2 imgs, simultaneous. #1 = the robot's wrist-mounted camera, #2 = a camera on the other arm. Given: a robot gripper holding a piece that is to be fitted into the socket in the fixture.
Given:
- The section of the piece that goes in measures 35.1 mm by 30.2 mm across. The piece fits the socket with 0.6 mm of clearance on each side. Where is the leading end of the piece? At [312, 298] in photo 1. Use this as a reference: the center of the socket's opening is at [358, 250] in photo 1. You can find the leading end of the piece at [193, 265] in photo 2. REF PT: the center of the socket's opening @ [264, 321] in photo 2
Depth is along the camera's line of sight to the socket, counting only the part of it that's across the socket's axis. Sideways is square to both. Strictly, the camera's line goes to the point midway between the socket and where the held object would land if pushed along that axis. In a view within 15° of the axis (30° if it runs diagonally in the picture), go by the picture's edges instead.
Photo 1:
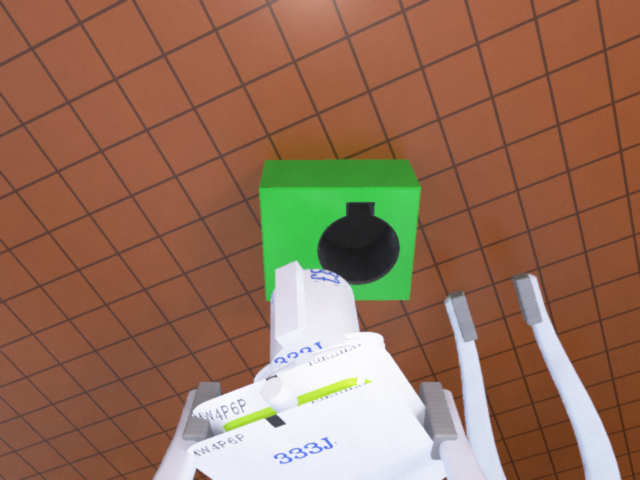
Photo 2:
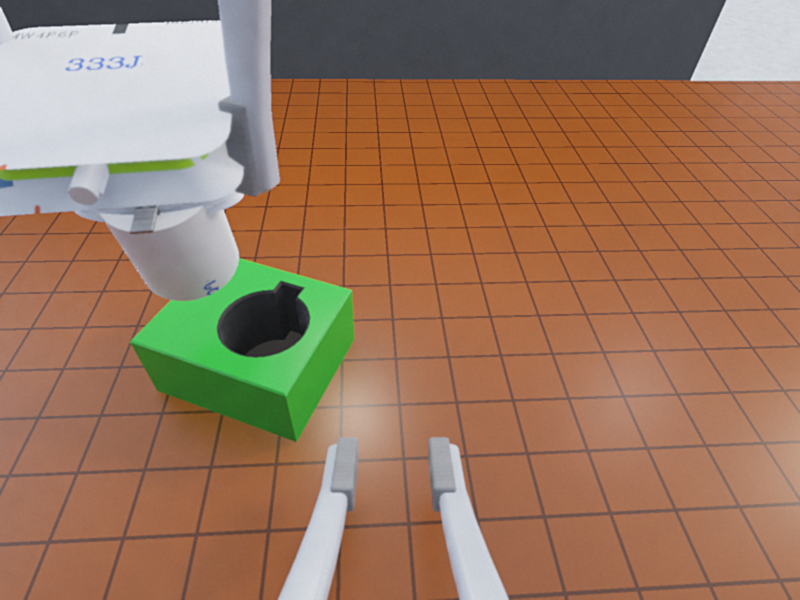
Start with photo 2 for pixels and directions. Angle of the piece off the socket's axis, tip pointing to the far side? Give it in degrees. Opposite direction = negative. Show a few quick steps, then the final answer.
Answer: If it were straight, the piece would be seen about 52° from end-on
It's seen about 44° from end-on
Its back end leans 52 - 44 = 8° to the near side, so its tip points to the far side
Answer: +8

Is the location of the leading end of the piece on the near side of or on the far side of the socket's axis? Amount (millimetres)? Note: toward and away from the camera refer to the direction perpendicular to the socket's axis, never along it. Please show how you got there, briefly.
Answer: Photo 2: tip at [193, 265], socket at [264, 321]
Photo 1: tip at [312, 298], socket at [358, 250]
Let g be the gap along the axis, d the offset away from photo 2's camera, and s the offset to the right in photo 2
s ≈ -17.1 mm
In photo 2 it looks 23.2 mm out along the axis: 0.69 g + 0.72 d + 0.05 s = 23.2
In photo 1 it looks 14.6 mm out along the axis: 0.51 g - 0.71 d - 0.49 s = 14.6
Solving: g = 25.2 mm, d = 9.3 mm
Answer: far side, 9.3 mm

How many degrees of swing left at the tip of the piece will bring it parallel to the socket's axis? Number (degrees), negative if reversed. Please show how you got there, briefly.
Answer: Tip at [193, 265]
50 mm back along its center line: [127, 135]
If it were straight, that would be at [140, 118]
The difference has a component of 15.9 px left
At about 4.35 px/mm, that's 15.9 / 4.35 = 3.7 mm
Its back end leans asin(3.7 / 50) = 4° that way, so its tip points right
Answer: +4

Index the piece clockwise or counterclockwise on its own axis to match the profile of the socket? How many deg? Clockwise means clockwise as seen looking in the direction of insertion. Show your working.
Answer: Across its tip, its midline runs from [148, 269] to [237, 262]
Matched to the socket, that would run from [156, 253] to [230, 278]
So it's rolled about 28° counterclockwise
Answer: clockwise, 28°

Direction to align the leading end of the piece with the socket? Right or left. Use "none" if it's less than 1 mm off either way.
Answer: right

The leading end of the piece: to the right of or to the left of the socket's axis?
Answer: left
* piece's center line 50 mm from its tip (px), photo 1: [321, 420]
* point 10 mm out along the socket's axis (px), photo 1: [360, 263]
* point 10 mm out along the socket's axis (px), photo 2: [259, 302]
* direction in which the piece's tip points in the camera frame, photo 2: [-0.02, 0.57, 0.82]
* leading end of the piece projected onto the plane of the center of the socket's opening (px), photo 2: [211, 317]
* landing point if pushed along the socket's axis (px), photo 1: [312, 262]

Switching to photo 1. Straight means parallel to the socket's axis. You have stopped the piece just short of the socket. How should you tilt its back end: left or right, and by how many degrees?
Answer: Left, 2°

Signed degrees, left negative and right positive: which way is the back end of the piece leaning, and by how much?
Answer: +2°
